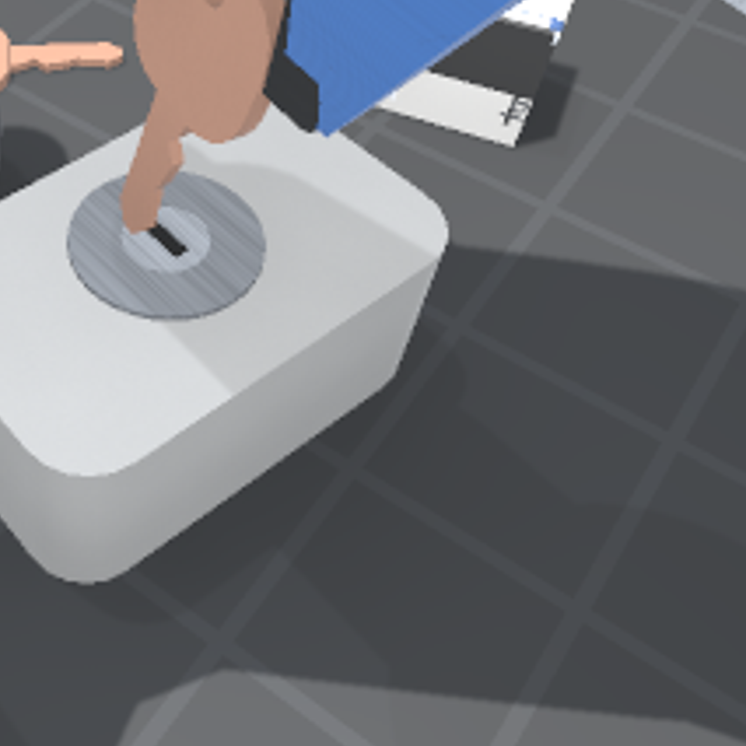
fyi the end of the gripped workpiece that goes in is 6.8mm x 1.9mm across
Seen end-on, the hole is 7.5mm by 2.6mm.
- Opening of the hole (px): [165, 238]
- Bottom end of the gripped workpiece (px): [133, 227]
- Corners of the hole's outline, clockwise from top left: [142, 227], [155, 219], [189, 250], [175, 258]
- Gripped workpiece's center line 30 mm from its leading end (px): [193, 66]
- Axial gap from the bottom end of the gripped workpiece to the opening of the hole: 6.9 mm
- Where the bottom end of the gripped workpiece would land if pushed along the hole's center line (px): [131, 260]
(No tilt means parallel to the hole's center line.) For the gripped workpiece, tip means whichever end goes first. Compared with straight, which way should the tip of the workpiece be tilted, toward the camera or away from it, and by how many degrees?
Toward the camera, 2.5°
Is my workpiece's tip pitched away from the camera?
Yes.
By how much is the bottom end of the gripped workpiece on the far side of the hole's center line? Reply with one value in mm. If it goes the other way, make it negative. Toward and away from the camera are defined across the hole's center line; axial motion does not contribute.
-4.7
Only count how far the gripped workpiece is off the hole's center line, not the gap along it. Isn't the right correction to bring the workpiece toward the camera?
No
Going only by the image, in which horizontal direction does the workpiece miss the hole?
Leftward
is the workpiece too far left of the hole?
yes
